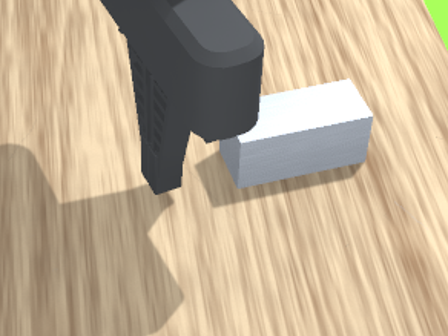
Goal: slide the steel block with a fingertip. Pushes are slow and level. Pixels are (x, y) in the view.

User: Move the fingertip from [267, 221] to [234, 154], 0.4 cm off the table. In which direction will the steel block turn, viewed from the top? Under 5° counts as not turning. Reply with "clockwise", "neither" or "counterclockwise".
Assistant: clockwise

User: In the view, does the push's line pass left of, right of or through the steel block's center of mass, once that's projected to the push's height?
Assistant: Left of it

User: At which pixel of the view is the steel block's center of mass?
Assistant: [294, 133]

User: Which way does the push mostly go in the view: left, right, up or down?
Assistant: up
